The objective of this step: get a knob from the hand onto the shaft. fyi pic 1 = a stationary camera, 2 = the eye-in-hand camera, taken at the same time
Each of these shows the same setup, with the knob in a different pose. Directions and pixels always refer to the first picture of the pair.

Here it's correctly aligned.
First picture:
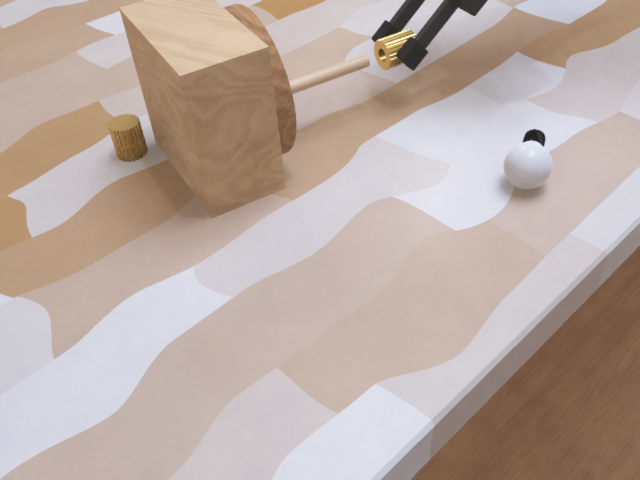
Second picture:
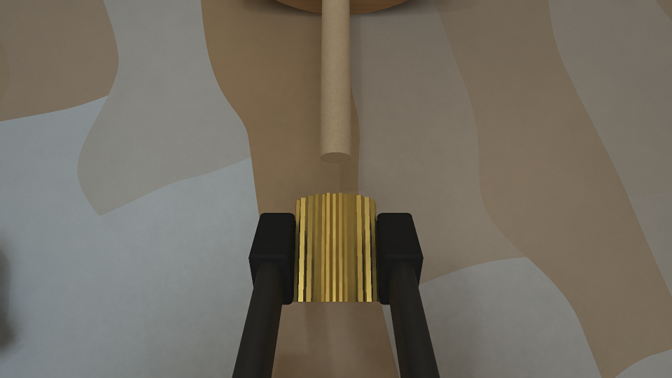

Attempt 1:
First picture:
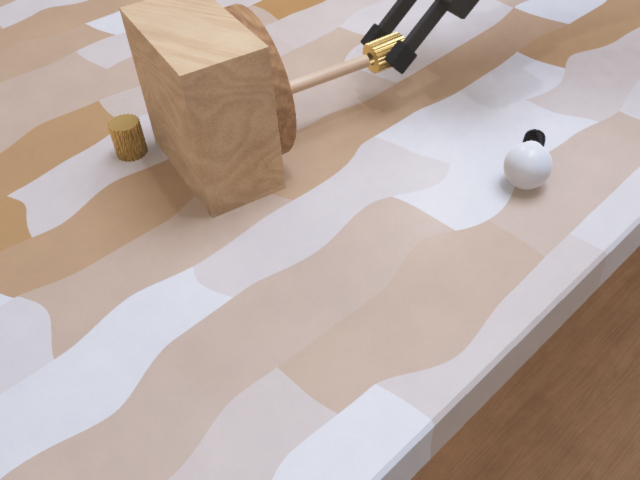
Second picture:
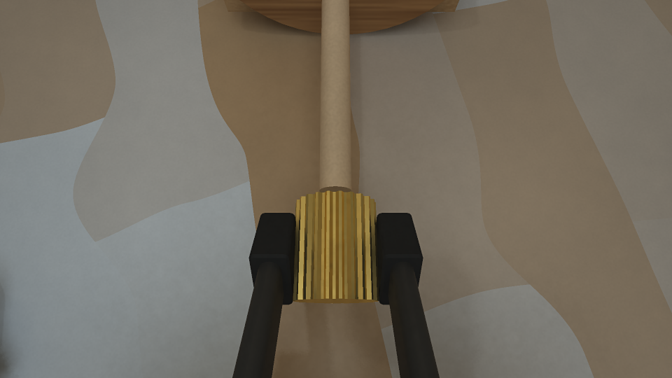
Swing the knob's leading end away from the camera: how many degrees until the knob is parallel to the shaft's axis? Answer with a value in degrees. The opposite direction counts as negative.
-2
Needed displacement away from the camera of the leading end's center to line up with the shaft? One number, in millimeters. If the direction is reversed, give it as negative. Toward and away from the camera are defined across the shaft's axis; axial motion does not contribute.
0.0
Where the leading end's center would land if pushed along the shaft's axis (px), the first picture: [366, 60]
